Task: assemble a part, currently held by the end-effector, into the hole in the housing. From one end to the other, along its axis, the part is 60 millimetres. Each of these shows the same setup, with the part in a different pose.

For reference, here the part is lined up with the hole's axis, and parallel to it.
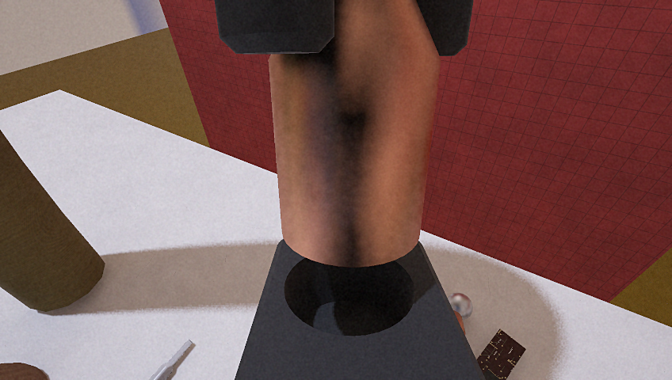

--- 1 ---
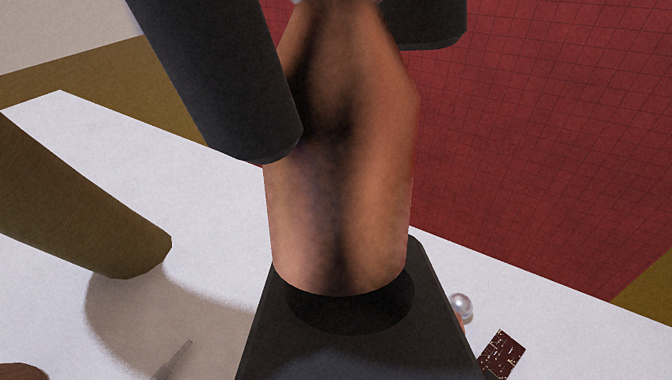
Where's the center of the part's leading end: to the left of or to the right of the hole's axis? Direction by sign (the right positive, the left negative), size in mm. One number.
-2.0

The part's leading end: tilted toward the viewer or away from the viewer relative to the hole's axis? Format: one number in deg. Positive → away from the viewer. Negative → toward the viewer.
0

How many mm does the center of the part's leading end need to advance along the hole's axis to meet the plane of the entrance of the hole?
7.4 mm

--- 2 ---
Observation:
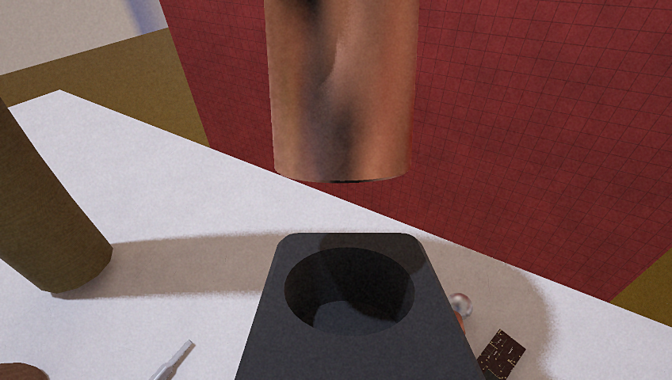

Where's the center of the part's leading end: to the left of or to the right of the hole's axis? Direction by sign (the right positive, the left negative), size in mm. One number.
-1.5

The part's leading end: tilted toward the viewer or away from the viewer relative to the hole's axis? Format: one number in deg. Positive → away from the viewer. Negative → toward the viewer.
-7

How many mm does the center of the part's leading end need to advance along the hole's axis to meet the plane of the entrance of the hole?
22.2 mm

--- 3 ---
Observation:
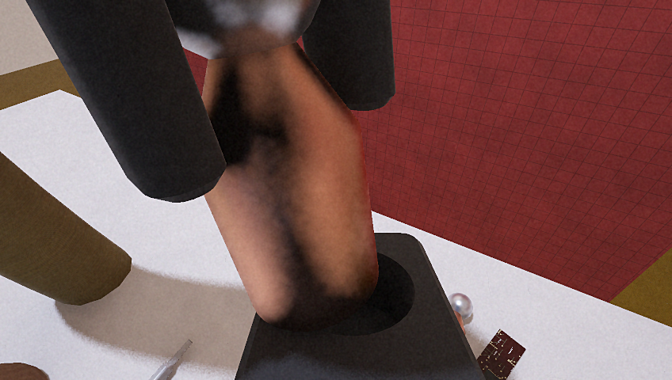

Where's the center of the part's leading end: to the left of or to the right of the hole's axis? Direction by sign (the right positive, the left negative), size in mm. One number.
-6.6

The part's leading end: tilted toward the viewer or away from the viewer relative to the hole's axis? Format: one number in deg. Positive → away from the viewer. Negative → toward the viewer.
7

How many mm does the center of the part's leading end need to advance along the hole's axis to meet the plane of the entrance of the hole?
2.6 mm

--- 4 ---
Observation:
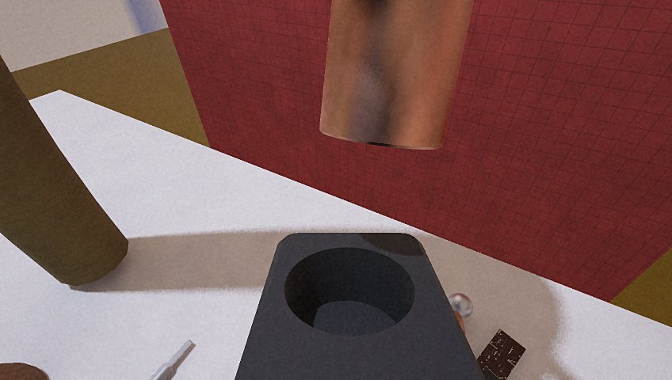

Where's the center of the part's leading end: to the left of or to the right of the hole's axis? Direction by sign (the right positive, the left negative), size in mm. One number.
4.9

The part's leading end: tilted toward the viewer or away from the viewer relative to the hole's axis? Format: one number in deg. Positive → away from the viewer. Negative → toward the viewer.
-7

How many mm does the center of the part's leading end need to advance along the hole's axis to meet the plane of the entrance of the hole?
26.0 mm

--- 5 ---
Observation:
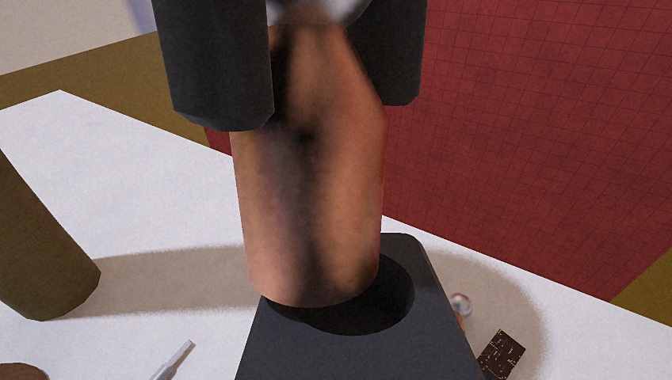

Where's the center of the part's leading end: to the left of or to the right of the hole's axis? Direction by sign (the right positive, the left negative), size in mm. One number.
-6.7

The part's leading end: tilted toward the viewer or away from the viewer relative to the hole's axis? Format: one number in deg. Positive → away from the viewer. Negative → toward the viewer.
0

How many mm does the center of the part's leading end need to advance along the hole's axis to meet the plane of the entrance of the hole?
4.7 mm

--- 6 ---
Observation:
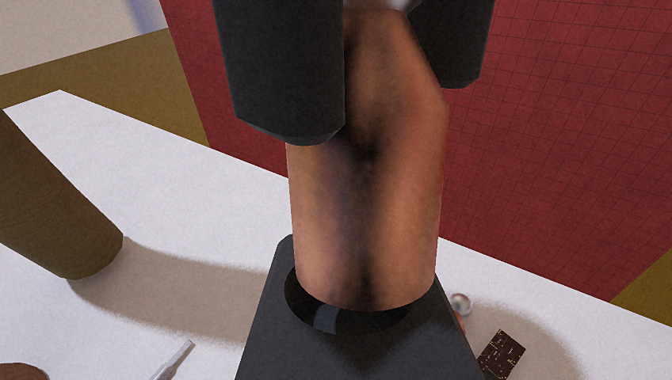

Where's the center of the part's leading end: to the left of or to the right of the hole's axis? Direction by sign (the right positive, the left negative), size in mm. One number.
2.7

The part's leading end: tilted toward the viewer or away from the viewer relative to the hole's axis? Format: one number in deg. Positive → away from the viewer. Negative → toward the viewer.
-4

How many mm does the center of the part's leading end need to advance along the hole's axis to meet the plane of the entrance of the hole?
6.1 mm
